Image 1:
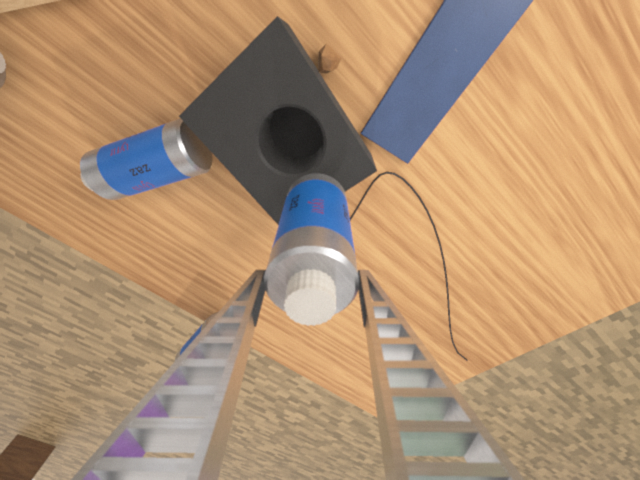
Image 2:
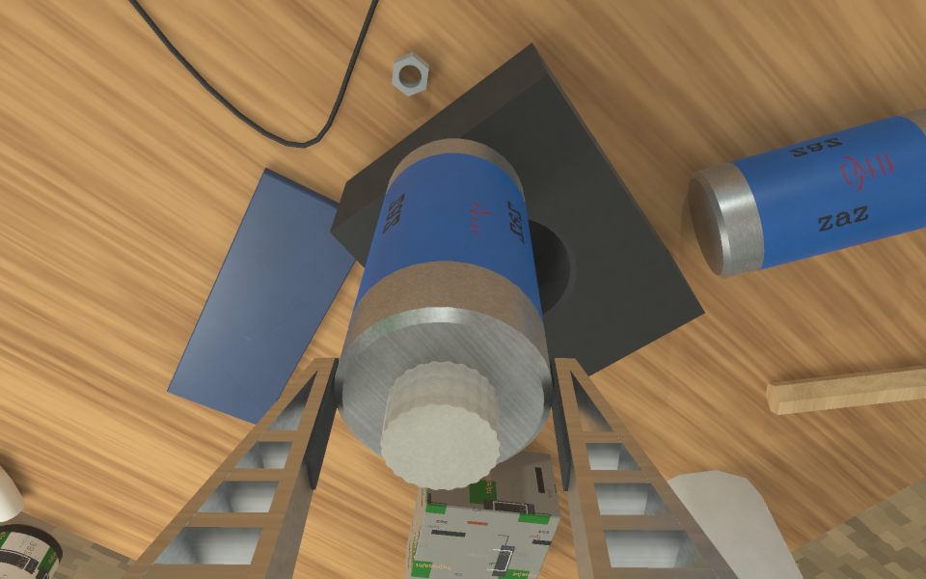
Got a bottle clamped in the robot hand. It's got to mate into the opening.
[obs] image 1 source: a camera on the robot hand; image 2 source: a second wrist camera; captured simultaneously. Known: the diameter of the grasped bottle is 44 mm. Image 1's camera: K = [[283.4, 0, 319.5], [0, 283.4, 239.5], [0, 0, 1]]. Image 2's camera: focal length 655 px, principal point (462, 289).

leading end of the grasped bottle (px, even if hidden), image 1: (316, 201)
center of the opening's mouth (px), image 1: (290, 143)
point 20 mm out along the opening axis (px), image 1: (286, 150)
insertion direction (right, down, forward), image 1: [0.05, -0.54, 0.84]
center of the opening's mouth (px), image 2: (507, 276)
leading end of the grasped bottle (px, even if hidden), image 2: (455, 202)
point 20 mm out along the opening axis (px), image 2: (512, 307)
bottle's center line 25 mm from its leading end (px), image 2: (453, 239)
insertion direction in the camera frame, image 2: [-0.02, -0.54, 0.84]
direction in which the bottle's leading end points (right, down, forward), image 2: [0.02, -0.54, 0.84]
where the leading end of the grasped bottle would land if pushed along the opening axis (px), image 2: (454, 183)
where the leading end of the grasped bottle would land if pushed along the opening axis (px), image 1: (317, 192)
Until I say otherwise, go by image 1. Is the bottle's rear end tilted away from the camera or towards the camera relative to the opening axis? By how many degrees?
1° towards
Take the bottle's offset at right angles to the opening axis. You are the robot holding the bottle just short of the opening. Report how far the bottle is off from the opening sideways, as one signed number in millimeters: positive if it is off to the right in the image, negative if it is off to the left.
+30.0 mm
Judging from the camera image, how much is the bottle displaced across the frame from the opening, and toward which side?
30.0 mm toward the right
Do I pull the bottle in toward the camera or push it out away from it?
Pull it in toward the camera, 29.9 mm.
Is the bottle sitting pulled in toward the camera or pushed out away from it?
Pushed out away from the camera, 29.9 mm.
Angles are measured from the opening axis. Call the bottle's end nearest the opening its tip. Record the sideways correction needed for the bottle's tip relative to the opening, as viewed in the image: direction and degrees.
Right, 2°
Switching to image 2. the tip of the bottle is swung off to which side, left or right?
right
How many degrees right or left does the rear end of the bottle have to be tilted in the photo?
2° right.
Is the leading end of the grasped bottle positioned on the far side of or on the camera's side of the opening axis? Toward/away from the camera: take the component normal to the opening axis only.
camera's side
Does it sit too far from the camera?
No.
